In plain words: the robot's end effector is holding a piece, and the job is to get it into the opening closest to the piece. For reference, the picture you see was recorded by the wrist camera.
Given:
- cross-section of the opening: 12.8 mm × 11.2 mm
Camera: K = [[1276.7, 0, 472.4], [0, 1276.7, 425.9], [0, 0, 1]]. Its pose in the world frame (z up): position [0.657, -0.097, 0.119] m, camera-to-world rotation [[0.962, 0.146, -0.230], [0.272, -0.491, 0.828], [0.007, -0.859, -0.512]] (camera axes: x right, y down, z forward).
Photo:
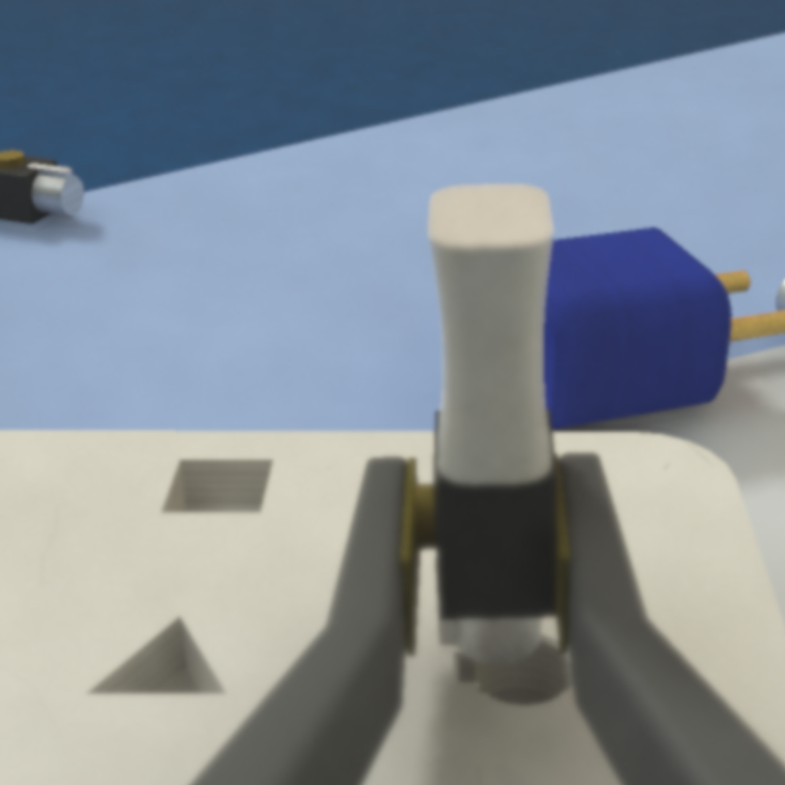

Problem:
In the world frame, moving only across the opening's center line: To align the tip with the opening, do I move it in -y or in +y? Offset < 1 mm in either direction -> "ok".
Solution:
-y
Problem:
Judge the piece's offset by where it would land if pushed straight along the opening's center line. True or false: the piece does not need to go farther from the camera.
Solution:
True
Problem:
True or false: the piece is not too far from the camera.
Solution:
False
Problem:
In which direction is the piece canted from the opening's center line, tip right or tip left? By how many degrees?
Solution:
1.8° right
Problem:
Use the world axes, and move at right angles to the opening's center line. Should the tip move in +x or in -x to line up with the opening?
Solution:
+x
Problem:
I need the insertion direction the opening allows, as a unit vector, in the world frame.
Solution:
[0.00, 0.00, -1.00]
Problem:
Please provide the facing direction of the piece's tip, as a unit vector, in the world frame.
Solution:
[0.03, 0.01, -1.00]
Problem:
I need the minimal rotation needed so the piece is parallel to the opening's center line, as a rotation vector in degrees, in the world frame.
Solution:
[-1, 2, 0]
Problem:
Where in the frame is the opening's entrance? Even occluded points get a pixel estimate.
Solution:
(522,667)
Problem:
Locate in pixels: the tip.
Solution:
(497,637)
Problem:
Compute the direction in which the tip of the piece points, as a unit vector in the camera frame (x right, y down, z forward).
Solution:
[0.02, 0.86, 0.52]
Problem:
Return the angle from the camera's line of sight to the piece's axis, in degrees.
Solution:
49.4
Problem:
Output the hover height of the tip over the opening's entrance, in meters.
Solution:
0.0025
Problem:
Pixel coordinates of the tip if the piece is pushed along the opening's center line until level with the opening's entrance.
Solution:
(496,654)
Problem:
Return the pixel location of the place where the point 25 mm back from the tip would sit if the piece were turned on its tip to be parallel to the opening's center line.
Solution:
(501,447)
